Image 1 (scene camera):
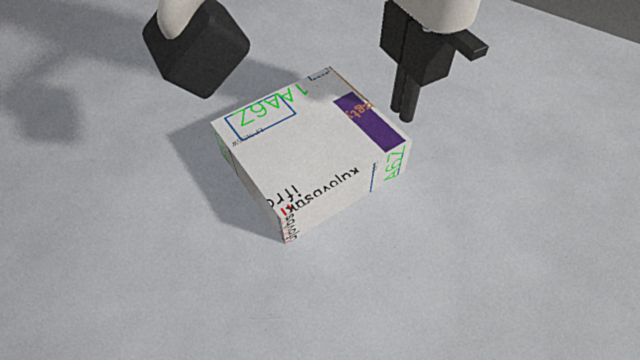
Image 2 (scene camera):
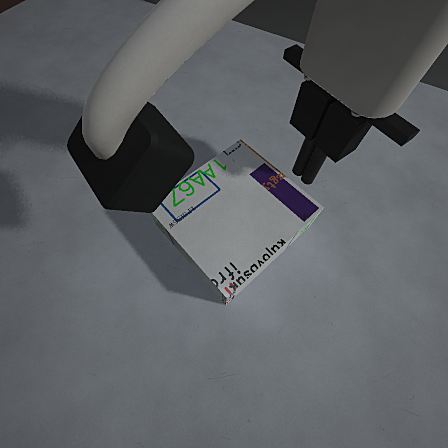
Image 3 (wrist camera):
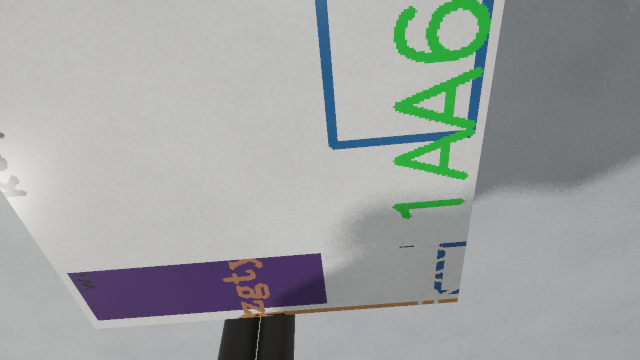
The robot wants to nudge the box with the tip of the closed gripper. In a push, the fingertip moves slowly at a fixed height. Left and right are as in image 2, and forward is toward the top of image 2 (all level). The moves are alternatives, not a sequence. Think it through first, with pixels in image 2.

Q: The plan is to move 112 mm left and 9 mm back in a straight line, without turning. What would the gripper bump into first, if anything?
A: Path of the gripper's tip: (302, 176) to (164, 185)
Height above the table: 11 mm to 11 mm
After 24 mm, a finger hits the box at (278, 170).
Answer: The box

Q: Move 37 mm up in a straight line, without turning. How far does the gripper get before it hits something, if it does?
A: Path of the gripper's tip: (302, 176) to (317, 143)
Height above the table: 11 mm to 48 mm
Nothing is in the way.
Answer: All the way

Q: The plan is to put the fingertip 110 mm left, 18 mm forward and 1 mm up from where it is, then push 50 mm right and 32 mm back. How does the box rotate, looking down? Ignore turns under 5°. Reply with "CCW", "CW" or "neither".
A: Center of mass: (233, 216)
Path: (169, 157) to (229, 189)
Looking along the push, its line passes 20 mm left of the center of mass.
Pushing on the left turns it clockwise.
Answer: CW

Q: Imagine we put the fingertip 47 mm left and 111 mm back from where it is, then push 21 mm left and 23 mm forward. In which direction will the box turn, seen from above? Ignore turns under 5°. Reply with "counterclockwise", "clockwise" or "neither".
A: Center of mass: (233, 216)
Path: (251, 320) to (218, 282)
Looking along the push, its line passes 40 mm left of the center of mass.
Pushing on the left turns it clockwise.
Answer: clockwise

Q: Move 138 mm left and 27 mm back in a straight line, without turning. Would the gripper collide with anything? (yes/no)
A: Path of the gripper's tip: (302, 176) to (128, 203)
Height above the table: 11 mm to 11 mm
After 22 mm, a finger hits the box at (281, 172).
Answer: yes

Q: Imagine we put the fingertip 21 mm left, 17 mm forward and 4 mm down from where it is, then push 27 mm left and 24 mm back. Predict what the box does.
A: Center of mass: (233, 216)
Path: (274, 162) to (244, 185)
Looking along the push, its line passes 18 mm right of the center of mass.
Pushing on the right turns it counterclockwise.
Answer: It slides, and turns counterclockwise by about 5° (seen from above).
